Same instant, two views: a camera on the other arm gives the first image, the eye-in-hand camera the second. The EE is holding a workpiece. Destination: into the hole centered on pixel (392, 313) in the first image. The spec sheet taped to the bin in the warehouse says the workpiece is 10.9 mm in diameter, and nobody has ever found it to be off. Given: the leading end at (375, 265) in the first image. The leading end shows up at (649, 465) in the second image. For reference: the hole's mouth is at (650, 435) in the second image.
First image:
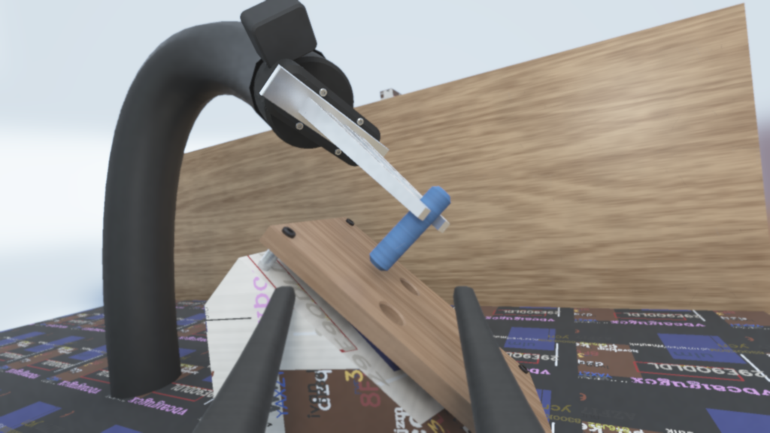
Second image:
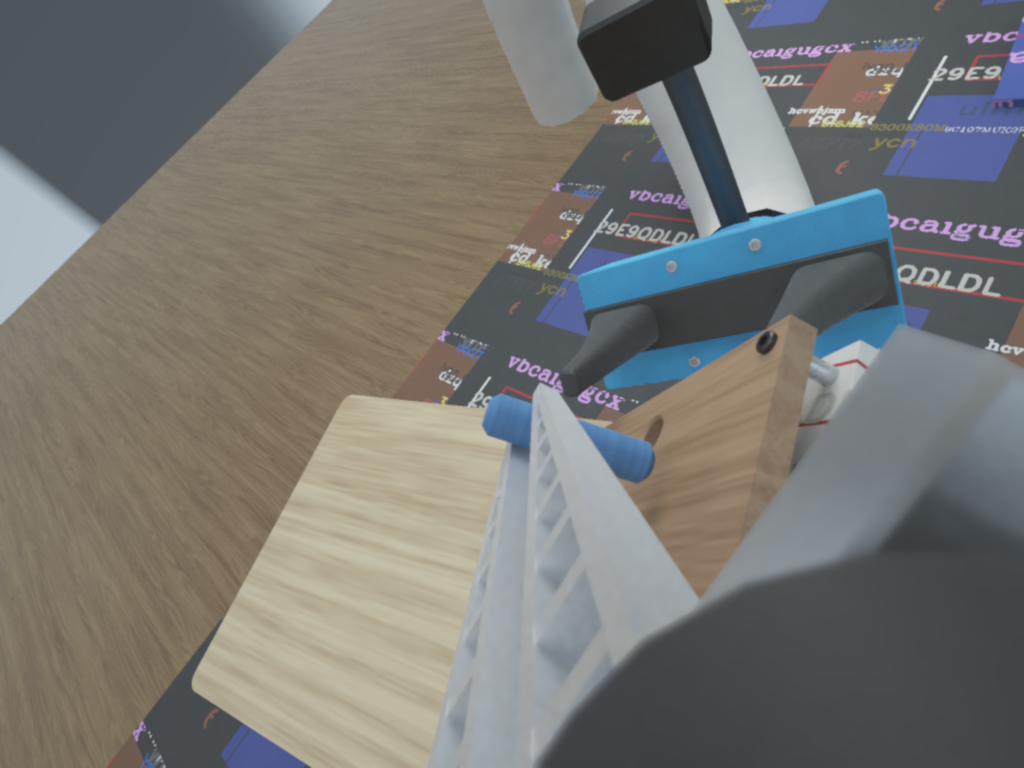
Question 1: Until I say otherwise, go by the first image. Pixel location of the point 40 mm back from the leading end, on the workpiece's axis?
(438, 197)

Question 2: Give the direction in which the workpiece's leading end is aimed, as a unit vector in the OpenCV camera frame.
[-0.68, 0.73, 0.04]

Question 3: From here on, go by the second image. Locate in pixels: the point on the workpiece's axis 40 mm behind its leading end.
(500, 416)

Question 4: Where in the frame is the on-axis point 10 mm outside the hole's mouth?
(621, 420)

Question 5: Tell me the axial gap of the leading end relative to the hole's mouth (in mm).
5 mm

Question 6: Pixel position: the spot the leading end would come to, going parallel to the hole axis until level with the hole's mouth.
(667, 474)

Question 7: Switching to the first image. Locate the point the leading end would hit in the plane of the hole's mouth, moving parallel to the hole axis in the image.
(368, 274)

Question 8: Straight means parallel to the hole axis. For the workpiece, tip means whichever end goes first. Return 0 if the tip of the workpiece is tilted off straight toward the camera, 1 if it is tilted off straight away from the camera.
0

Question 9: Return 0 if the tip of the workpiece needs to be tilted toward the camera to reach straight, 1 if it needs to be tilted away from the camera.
1

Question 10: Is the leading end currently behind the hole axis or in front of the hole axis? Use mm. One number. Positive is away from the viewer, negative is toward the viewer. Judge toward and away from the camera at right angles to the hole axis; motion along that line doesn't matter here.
17

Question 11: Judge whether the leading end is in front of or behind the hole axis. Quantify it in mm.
behind, 17 mm

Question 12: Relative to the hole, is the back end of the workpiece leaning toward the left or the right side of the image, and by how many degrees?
Toward the right side, 4 degrees

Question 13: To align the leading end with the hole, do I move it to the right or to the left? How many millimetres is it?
right, 18 mm
